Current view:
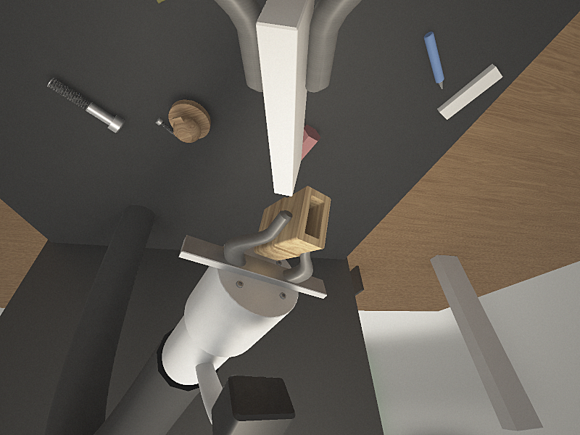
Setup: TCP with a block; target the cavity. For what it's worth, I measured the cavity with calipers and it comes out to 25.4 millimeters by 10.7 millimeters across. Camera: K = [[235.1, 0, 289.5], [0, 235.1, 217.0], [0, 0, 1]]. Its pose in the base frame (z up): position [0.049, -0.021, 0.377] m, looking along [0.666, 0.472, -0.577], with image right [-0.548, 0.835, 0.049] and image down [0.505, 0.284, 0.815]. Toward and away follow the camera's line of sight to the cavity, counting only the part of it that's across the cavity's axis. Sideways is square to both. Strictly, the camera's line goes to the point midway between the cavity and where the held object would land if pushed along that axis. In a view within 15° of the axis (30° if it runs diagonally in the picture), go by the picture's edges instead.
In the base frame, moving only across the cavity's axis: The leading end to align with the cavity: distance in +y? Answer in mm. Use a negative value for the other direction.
24.1
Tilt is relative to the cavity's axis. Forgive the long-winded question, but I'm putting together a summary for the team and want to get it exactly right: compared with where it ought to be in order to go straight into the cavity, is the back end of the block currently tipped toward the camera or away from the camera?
Toward
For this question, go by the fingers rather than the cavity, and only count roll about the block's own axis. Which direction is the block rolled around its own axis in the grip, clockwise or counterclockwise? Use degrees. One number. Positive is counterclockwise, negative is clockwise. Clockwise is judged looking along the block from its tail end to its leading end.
-13
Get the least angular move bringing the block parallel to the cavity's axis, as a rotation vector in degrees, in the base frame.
[-9, 2, -31]
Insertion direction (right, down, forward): [-0.54, 0.25, 0.80]
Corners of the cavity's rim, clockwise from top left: x=311, y=194, x=324, y=201, x=319, y=239, x=304, y=233
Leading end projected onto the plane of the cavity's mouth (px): x=284, y=178
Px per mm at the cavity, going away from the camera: 1.3
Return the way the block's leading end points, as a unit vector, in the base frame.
[0.82, 0.54, -0.21]
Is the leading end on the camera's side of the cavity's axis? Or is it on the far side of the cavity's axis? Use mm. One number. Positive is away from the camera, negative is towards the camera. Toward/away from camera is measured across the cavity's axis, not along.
-7.0
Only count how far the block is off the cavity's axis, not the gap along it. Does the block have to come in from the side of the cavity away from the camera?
No
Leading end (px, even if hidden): x=288, y=176
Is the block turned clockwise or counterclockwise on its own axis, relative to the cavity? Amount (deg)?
Clockwise, 2°
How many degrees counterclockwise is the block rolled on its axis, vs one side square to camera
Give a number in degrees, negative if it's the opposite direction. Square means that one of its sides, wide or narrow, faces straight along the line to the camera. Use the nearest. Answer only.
-13
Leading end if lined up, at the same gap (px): x=319, y=214
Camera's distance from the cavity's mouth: 14.2 cm
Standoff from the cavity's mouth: 4.1 mm
